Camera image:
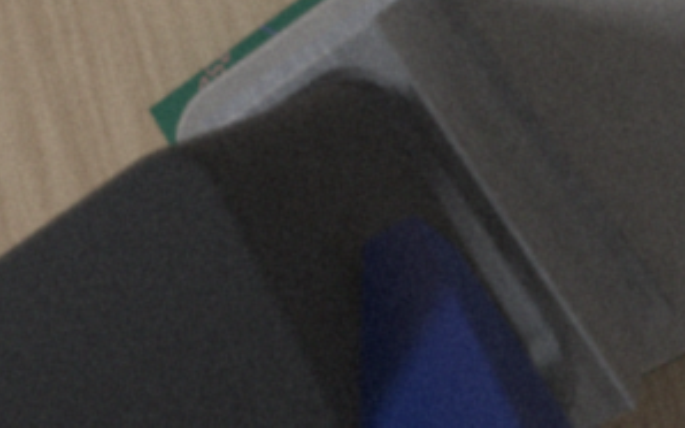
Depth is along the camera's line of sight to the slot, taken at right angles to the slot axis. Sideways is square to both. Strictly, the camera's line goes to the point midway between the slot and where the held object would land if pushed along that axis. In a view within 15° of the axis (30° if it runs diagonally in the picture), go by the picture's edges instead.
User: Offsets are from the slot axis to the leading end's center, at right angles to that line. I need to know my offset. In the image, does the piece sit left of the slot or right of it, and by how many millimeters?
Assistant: Left of it, 1.1 mm
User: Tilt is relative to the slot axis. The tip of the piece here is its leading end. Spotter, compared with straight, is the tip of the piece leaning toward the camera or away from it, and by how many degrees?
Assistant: Away from the camera, 9°
